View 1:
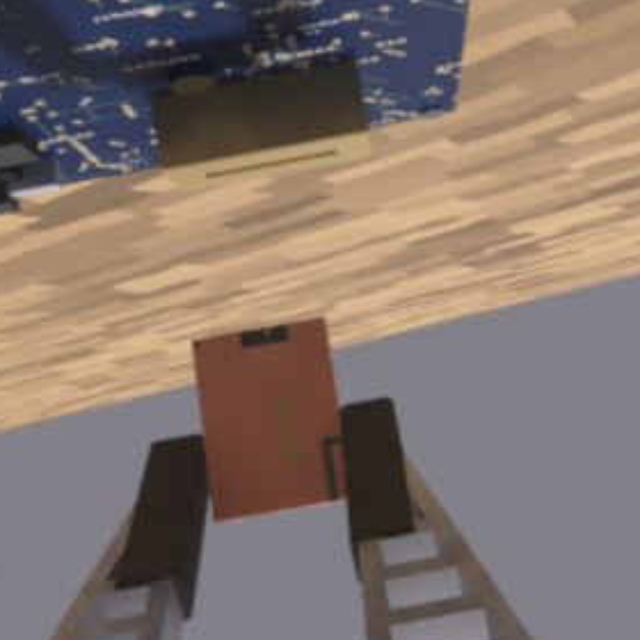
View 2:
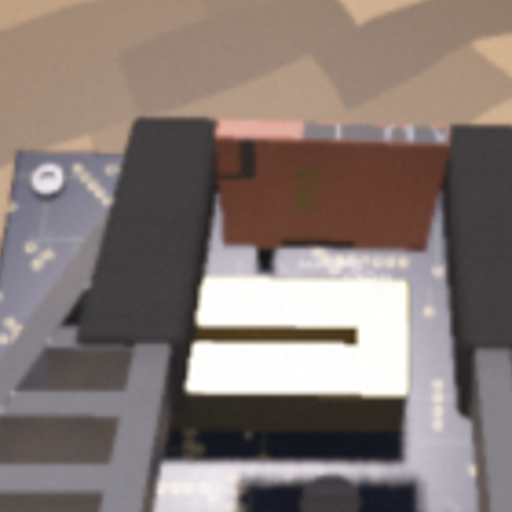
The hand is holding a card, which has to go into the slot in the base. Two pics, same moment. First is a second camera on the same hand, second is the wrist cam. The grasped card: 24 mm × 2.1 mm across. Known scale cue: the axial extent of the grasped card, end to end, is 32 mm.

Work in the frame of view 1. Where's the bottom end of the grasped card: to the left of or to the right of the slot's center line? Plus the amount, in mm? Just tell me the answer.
7.2 mm left

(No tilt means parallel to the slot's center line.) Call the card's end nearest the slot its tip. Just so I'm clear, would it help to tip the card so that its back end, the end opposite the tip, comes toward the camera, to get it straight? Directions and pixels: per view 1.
No
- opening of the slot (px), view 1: [271, 164]
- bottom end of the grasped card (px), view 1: [258, 329]
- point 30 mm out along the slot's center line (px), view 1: [298, 323]
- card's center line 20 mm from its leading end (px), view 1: [274, 440]
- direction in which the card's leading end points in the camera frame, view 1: [-0.17, -0.95, 0.28]
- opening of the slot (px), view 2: [265, 334]
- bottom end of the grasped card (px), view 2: [325, 241]
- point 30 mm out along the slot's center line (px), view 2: [264, 236]
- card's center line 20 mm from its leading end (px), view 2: [330, 176]
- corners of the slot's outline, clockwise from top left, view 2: [172, 322], [360, 325], [359, 346], [169, 344]
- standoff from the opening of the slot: 29.8 mm
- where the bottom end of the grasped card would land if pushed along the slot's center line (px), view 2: [320, 338]
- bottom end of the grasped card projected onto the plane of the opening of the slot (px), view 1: [232, 170]
